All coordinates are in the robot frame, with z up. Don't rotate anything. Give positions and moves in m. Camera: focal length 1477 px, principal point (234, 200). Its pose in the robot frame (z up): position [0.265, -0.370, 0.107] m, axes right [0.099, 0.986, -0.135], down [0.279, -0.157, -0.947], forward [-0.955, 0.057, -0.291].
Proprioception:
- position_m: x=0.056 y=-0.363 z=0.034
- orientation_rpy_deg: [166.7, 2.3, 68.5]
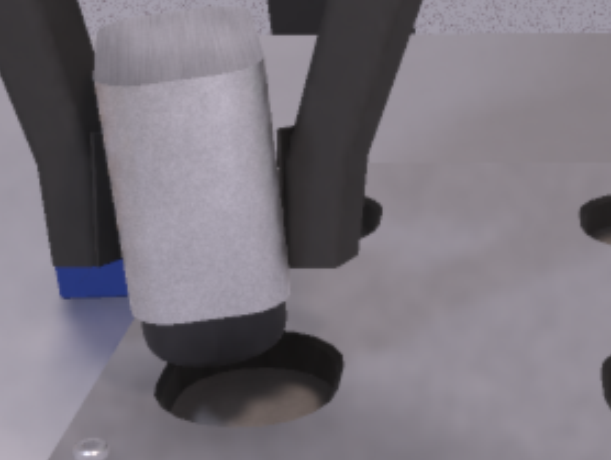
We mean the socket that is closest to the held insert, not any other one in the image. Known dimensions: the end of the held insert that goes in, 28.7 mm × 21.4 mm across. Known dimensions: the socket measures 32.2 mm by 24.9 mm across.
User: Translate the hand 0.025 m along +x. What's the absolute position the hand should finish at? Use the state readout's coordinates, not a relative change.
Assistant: x=0.081 y=-0.363 z=0.034
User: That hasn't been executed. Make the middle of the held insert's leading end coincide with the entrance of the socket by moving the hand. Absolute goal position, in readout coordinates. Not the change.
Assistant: x=0.062 y=-0.359 z=0.027
